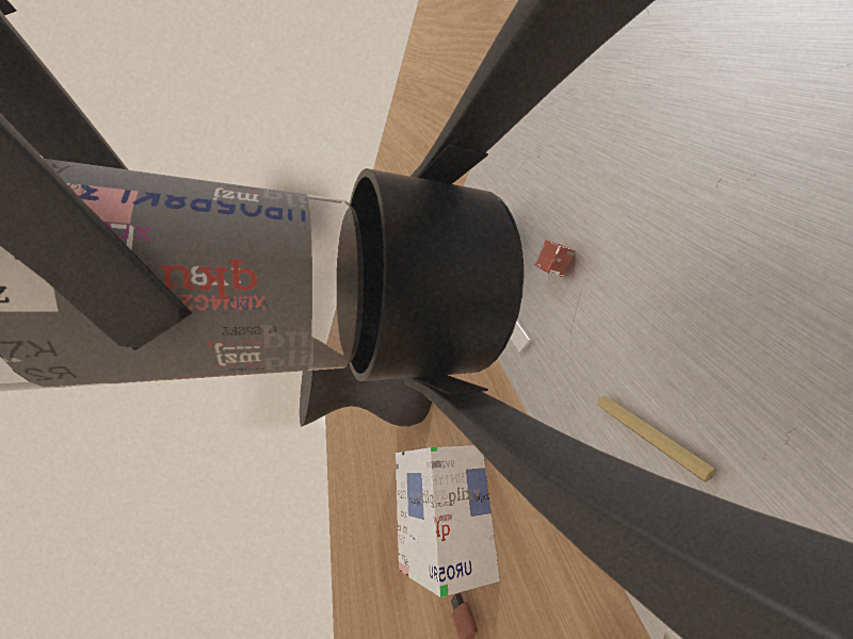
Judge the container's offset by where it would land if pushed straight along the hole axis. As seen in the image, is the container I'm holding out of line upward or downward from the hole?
downward
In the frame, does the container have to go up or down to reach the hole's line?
It has to go up in the frame.
